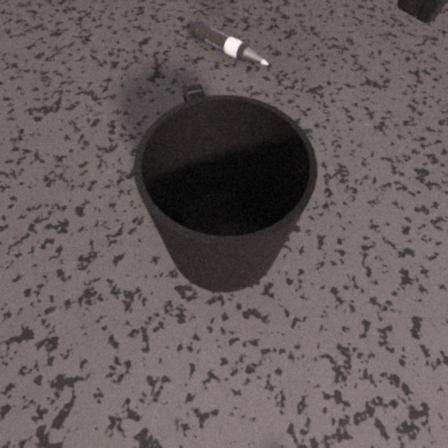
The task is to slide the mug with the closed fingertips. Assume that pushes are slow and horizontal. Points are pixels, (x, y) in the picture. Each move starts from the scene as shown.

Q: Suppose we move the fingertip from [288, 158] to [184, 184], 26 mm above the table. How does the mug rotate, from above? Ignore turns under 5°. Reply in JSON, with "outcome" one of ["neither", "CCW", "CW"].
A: {"outcome": "CCW"}

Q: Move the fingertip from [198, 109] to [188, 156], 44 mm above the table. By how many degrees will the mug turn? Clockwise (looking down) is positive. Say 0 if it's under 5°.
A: -13
